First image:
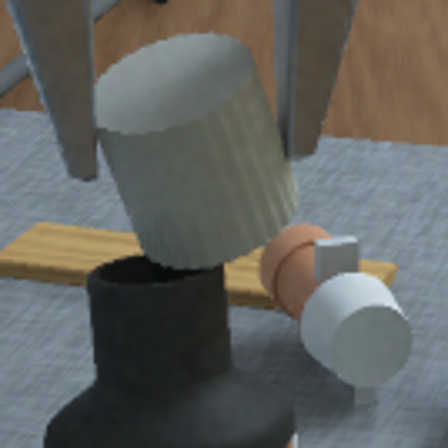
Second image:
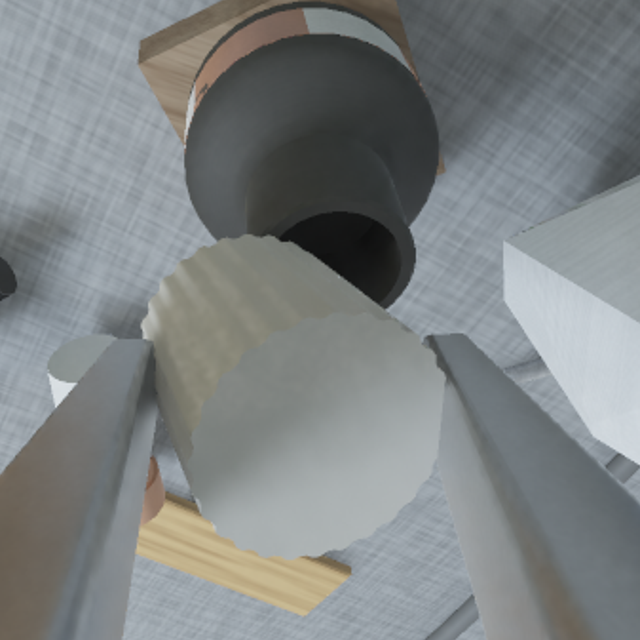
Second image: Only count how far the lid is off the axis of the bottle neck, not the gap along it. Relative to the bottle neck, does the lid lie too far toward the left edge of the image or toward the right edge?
It lies too far toward the left edge.
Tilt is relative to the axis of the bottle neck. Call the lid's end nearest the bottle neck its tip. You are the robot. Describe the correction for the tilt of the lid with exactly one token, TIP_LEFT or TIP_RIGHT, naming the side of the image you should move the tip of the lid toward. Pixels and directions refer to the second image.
TIP_RIGHT
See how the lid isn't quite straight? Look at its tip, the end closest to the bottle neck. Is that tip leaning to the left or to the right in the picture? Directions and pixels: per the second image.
Left
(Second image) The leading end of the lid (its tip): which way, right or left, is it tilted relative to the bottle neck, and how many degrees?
Left, 18°
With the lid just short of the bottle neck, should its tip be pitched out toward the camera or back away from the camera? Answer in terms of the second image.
Out toward the camera
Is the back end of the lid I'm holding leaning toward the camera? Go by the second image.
Yes.
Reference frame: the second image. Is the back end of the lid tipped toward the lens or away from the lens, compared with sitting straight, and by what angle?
Toward the lens, 17°
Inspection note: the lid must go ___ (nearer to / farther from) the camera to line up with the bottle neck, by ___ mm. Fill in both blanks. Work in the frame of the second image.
Nearer to, 5.1 mm
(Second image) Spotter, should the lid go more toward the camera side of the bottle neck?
Yes
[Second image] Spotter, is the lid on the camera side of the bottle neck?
No
